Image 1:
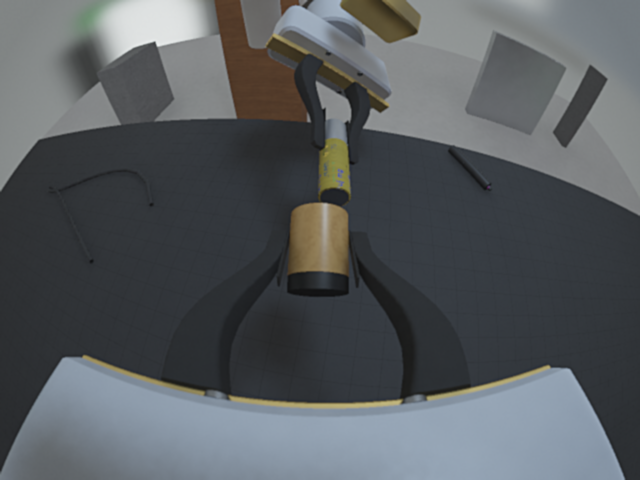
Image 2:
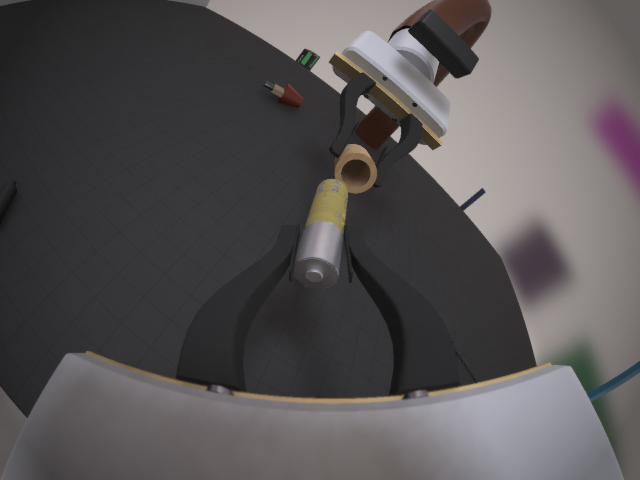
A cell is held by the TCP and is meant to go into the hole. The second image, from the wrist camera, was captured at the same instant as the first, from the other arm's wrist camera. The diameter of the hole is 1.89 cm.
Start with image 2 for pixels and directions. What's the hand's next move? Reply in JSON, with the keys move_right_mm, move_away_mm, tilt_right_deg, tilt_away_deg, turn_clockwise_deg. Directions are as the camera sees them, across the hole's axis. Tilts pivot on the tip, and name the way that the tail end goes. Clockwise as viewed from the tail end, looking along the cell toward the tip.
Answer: {"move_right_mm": 15.8, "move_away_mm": -3.7, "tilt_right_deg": 7, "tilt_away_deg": -6, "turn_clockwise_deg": 0}

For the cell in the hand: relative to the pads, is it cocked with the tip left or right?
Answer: right
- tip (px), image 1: (334, 198)
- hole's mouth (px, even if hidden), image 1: (319, 216)
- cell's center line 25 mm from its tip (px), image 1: (334, 166)
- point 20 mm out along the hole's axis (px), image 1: (320, 181)
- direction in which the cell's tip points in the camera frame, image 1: [-0.02, 0.86, -0.51]
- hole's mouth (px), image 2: (355, 173)
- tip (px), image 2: (332, 192)
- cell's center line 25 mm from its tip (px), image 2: (327, 216)
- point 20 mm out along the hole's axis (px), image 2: (359, 184)
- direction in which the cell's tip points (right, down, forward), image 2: [0.14, -0.61, 0.78]
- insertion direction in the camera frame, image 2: [0.04, -0.50, 0.86]
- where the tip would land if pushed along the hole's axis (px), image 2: (332, 182)
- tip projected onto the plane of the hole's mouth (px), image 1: (334, 227)

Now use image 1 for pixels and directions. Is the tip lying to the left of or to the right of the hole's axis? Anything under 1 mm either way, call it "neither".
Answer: right

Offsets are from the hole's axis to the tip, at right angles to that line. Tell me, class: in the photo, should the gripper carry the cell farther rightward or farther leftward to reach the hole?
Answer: It should carry it farther leftward.
